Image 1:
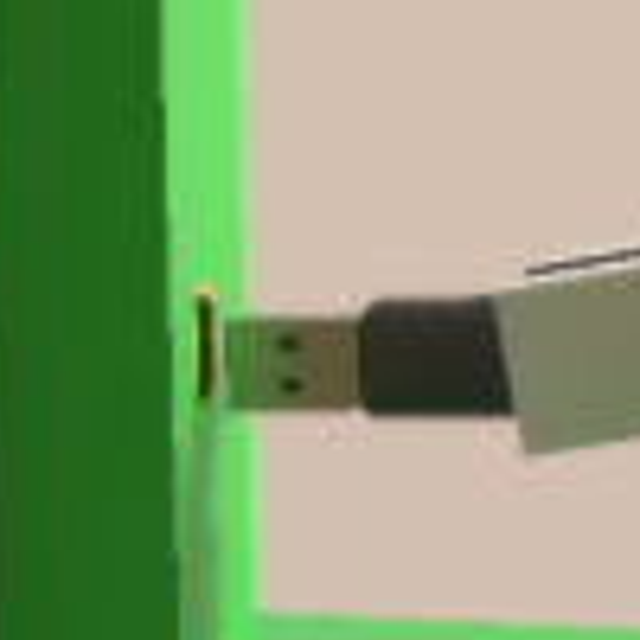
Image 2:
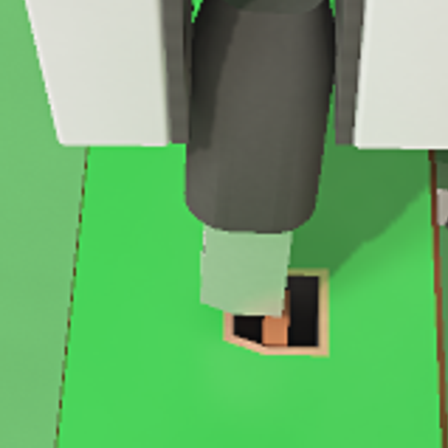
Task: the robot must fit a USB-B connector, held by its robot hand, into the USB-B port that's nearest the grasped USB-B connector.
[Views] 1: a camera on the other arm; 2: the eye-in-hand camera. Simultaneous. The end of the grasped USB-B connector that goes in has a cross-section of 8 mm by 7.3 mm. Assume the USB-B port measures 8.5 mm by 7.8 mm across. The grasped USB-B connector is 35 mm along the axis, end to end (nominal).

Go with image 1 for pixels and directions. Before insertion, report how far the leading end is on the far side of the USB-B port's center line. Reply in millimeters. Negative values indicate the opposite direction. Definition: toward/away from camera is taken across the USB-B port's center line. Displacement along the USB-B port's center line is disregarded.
3.4

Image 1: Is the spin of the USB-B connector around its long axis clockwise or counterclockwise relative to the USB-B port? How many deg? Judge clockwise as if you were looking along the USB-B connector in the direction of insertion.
counterclockwise, 0.8 degrees

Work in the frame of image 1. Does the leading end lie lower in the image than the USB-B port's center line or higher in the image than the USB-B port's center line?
lower

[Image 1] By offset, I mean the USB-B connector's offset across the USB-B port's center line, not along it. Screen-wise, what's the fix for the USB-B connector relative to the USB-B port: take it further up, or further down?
Take it further up on the screen.

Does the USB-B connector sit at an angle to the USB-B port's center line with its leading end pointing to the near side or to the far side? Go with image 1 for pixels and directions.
far side

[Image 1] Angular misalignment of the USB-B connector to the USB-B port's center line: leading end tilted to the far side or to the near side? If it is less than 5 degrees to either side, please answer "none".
none
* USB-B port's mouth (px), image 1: (205, 344)
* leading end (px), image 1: (235, 361)
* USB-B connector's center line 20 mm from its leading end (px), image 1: (464, 357)
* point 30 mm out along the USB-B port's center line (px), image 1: (557, 336)
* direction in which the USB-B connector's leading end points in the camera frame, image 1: [-0.99, 0.04, 0.16]
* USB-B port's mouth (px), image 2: (276, 311)
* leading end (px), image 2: (241, 282)
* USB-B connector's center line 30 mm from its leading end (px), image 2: (265, 34)
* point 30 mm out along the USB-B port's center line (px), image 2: (281, 67)
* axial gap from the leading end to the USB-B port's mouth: 1.9 mm
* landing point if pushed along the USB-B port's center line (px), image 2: (241, 295)
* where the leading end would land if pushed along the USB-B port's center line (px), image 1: (213, 361)

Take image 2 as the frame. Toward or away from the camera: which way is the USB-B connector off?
Away from the camera

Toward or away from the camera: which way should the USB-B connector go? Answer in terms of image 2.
Toward the camera
